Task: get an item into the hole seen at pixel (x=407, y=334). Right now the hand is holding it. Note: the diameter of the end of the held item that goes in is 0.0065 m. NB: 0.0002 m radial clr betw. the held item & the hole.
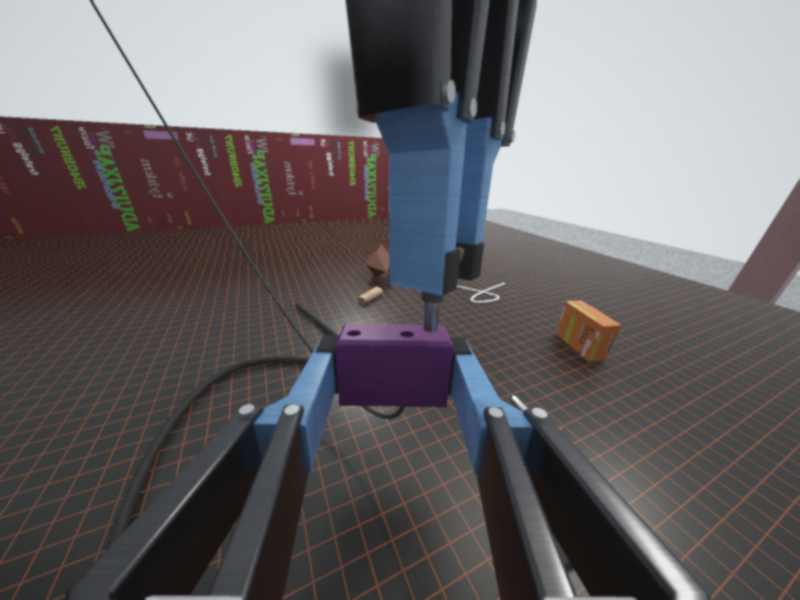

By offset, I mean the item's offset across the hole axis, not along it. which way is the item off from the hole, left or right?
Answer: right

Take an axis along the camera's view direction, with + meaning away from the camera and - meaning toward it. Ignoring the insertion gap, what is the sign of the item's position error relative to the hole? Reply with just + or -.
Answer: -
